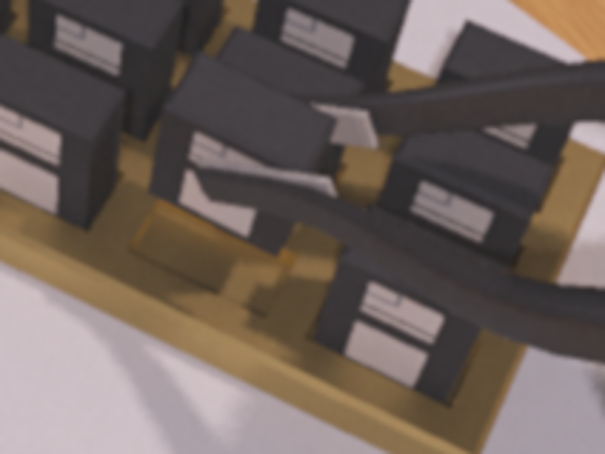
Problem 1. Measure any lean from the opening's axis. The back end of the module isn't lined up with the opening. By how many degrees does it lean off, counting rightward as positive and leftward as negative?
+2°
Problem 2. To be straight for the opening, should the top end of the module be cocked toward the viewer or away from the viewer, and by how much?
Away from the viewer, 6°
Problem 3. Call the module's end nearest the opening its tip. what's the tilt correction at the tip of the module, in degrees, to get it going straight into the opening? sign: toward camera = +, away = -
+6°
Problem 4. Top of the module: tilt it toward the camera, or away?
Away
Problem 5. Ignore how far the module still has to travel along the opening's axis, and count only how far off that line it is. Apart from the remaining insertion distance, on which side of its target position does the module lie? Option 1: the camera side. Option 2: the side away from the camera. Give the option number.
2
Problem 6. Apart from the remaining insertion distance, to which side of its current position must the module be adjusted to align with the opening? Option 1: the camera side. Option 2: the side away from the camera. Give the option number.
1
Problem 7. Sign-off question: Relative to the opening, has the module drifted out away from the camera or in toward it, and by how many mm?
Out away from the camera, 4 mm
